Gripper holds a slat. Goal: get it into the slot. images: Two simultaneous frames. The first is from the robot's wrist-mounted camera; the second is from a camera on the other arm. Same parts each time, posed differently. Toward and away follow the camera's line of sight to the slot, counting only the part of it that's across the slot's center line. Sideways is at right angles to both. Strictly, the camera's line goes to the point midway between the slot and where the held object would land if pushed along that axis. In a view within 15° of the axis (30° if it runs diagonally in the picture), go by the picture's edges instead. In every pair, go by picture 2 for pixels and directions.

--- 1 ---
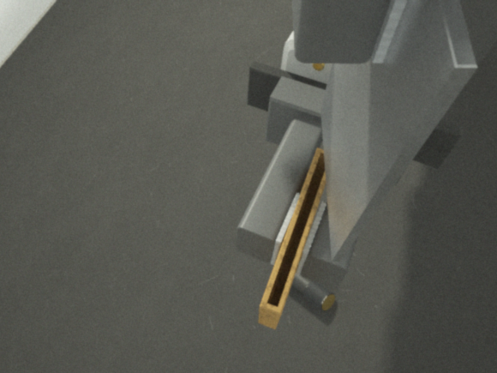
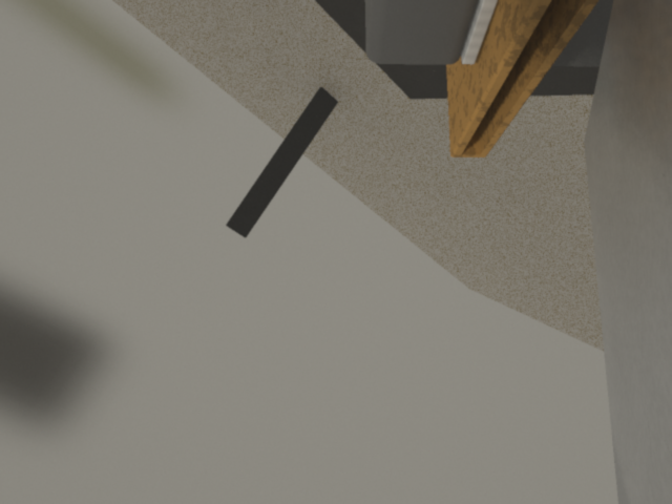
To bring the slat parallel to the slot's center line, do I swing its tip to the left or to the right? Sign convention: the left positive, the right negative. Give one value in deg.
0.0
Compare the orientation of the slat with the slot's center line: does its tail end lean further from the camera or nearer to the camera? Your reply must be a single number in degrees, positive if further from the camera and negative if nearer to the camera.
0.0
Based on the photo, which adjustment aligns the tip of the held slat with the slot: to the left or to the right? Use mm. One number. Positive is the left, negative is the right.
10.0

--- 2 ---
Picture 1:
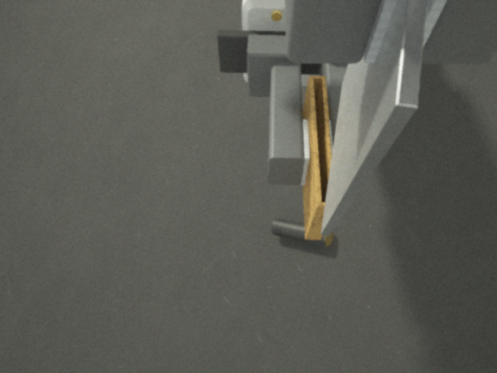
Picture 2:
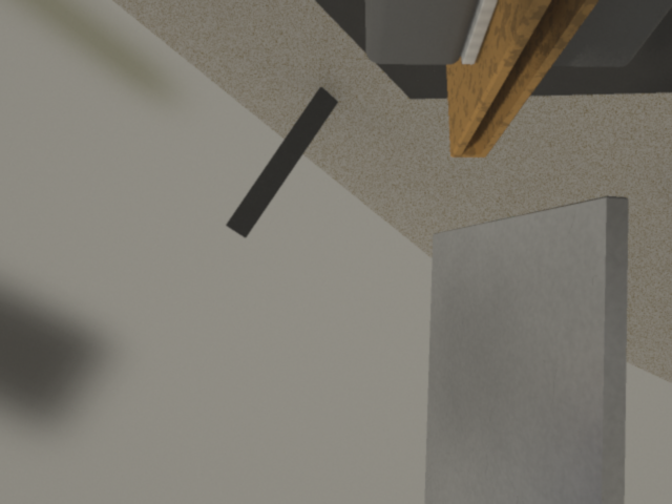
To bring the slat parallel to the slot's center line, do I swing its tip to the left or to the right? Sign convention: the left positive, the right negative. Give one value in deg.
4.8
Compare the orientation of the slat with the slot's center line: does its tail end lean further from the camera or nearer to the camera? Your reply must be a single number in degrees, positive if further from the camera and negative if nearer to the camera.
6.9
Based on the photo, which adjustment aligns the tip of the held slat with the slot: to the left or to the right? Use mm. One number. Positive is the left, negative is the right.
-4.1
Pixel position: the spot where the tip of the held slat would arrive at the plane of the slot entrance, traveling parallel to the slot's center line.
(493, 132)

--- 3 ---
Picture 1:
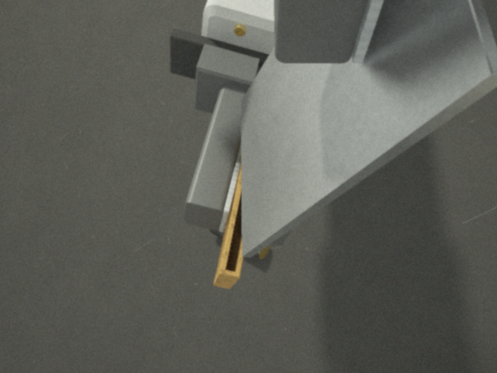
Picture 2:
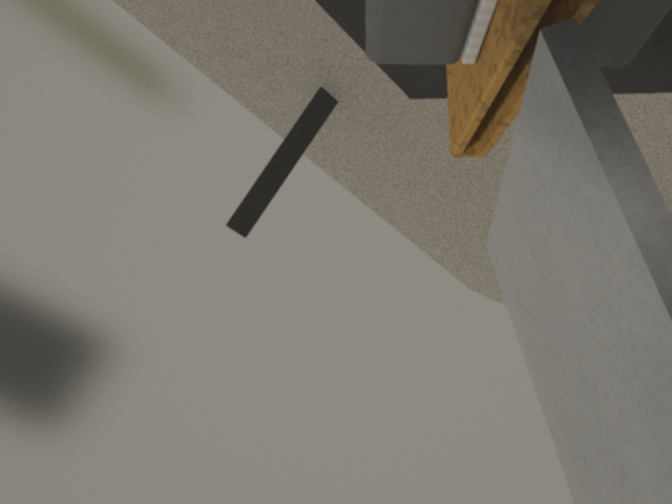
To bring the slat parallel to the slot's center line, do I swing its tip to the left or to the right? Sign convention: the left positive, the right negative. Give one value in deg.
-15.0
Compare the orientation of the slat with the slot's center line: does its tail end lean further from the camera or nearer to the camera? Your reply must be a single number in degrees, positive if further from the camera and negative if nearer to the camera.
-3.9
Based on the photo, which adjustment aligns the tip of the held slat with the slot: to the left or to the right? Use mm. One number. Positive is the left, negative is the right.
-1.8
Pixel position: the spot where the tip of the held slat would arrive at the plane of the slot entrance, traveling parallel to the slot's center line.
(504, 72)

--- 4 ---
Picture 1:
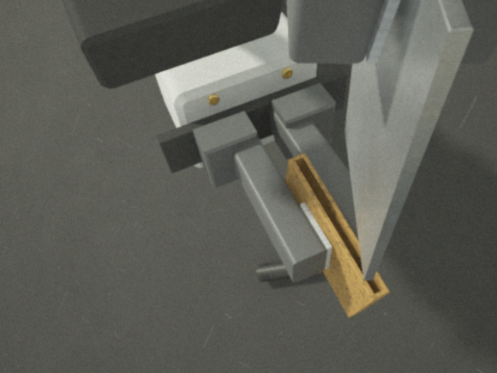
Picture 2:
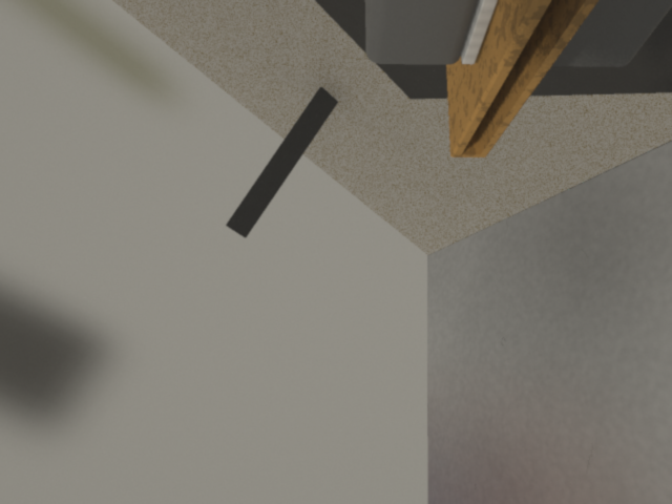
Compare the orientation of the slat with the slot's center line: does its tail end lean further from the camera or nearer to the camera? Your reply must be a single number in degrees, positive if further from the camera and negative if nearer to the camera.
-9.2
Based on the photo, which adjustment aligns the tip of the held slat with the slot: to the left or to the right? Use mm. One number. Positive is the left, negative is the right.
3.4
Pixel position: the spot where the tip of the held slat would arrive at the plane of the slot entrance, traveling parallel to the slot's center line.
(549, 78)

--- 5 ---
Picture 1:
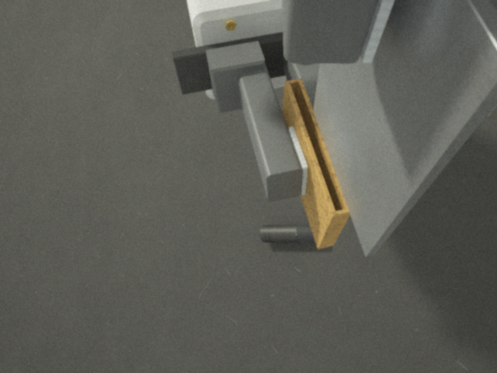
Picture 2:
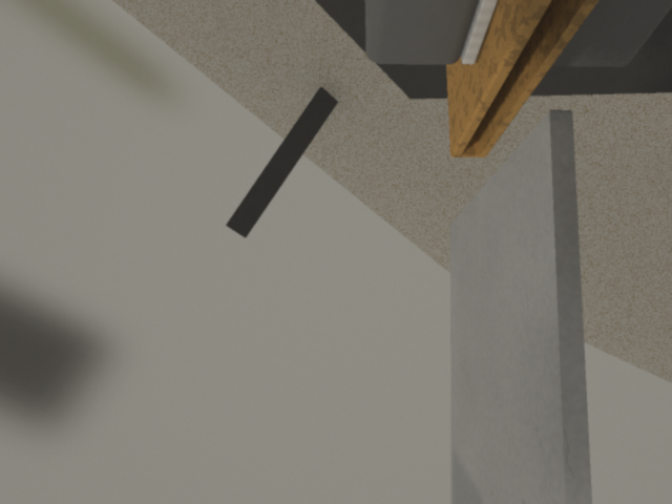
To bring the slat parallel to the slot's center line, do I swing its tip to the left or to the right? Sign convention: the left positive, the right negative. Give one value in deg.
2.1
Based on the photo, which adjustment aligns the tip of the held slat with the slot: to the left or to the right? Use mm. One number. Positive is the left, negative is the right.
-4.7
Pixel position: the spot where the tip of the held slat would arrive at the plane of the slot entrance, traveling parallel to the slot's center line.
(489, 137)

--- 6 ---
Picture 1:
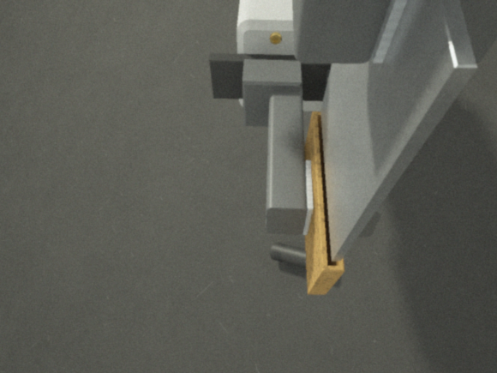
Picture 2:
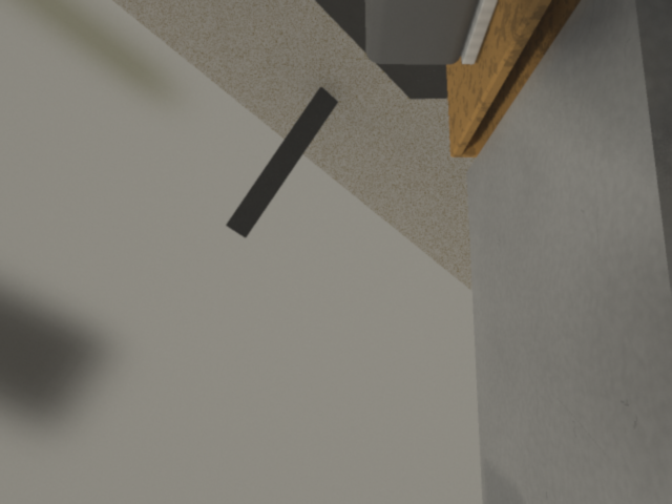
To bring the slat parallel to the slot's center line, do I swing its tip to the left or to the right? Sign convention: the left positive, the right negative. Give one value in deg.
0.0
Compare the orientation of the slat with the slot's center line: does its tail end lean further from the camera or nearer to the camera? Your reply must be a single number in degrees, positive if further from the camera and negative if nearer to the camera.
-0.2
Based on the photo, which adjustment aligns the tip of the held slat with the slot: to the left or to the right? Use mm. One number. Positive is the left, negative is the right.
0.2
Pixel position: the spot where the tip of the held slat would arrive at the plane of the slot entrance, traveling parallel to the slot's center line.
(522, 76)
